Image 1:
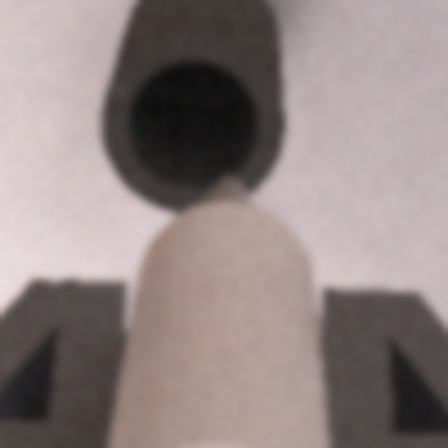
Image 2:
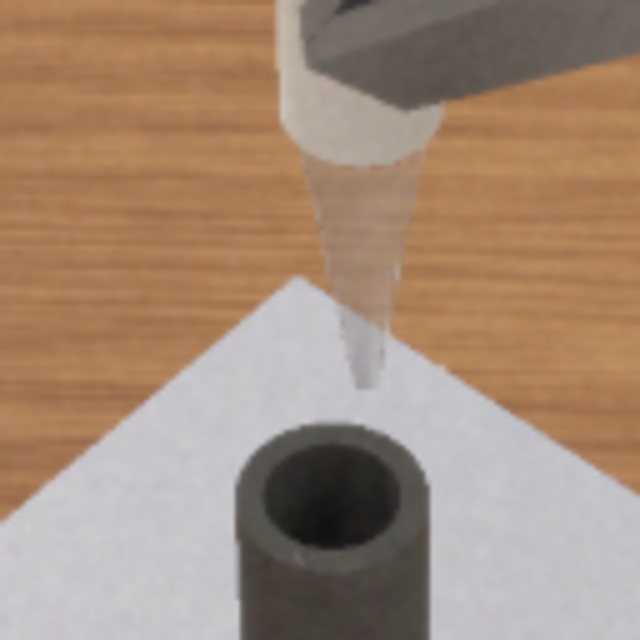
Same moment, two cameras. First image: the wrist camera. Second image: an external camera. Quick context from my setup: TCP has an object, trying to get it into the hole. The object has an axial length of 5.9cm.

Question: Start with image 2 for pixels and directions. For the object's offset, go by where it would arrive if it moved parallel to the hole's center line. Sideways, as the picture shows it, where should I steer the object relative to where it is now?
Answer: Further left

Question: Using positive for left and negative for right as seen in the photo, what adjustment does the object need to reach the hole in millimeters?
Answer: +2.0 mm

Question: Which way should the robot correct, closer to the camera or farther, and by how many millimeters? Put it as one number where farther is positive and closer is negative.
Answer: -2.4 mm

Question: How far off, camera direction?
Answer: 2.4 mm too far from the camera.

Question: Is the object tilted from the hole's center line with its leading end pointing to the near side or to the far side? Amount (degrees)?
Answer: 0°

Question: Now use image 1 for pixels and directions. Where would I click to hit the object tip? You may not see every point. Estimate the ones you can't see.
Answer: [229, 188]

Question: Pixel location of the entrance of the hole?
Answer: [193, 125]

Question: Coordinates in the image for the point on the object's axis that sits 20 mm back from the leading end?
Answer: [226, 280]

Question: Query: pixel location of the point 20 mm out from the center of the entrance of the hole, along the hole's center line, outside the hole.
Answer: [184, 202]

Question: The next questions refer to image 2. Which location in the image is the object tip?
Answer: [366, 381]

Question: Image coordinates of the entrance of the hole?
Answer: [331, 496]

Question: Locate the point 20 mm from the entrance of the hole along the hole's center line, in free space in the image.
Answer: [325, 250]

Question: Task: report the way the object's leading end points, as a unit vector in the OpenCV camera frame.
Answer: [0.06, 0.74, 0.67]

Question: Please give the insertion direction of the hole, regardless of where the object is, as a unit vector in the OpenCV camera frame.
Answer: [0.06, 0.74, 0.67]

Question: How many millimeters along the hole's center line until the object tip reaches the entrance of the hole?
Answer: 6.9 mm

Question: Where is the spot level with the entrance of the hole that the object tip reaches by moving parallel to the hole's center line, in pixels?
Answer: [367, 463]

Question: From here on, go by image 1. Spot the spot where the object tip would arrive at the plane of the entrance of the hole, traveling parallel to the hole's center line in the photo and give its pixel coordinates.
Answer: [230, 162]

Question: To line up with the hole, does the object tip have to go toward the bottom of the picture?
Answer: no
